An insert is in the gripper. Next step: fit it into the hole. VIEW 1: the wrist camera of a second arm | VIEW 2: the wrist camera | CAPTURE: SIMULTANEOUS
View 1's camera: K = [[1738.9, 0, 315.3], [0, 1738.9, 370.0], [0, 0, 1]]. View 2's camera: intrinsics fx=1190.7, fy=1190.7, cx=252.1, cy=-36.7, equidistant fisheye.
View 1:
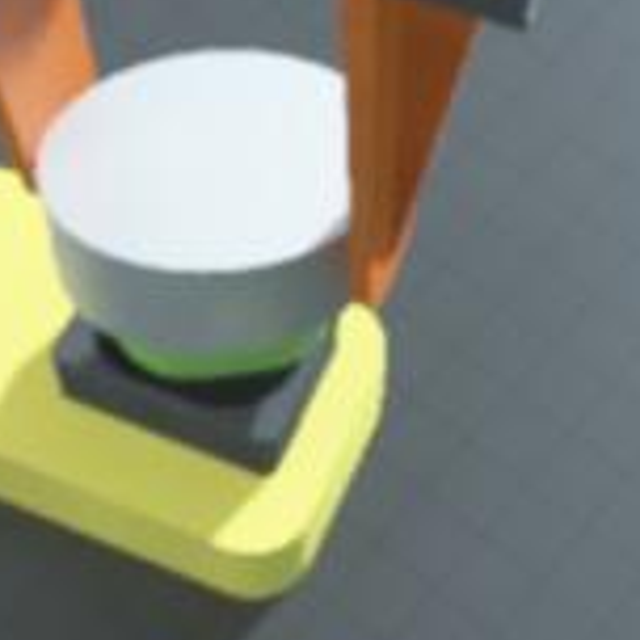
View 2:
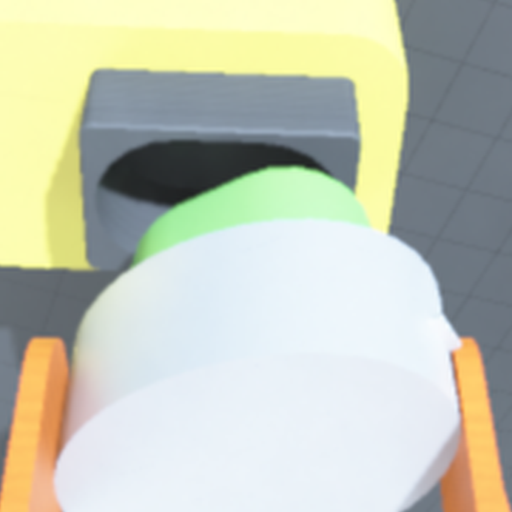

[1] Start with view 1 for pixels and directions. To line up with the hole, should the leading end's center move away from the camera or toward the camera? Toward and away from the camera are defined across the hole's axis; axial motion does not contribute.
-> Away
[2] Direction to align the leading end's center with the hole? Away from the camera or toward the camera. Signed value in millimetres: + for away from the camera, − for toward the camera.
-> 2.1
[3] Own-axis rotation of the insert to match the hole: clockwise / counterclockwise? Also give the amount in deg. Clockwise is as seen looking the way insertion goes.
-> Clockwise, 32°
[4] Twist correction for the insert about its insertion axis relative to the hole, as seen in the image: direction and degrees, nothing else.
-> clockwise 32°
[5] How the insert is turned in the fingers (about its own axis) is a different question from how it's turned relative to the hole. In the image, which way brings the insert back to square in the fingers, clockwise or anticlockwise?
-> clockwise
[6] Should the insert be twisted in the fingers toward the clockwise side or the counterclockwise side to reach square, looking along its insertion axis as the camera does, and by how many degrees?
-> the clockwise side, 29 degrees
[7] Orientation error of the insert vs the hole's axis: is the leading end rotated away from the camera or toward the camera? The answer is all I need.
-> Toward
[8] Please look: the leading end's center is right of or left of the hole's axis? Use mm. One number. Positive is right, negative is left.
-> 4.1
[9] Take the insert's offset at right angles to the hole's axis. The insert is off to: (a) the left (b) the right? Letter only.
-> b
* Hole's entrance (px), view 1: (196, 327)
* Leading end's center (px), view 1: (223, 312)
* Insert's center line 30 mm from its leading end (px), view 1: (218, 189)
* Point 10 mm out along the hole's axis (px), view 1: (192, 293)
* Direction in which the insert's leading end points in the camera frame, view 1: [-0.03, 0.50, 0.86]
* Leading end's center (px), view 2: (252, 246)
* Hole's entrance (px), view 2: (218, 207)
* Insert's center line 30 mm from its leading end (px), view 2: (252, 423)
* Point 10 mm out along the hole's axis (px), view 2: (216, 259)
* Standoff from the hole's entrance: 7.4 mm
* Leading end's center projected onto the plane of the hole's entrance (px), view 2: (252, 207)
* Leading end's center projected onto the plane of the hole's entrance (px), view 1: (225, 336)
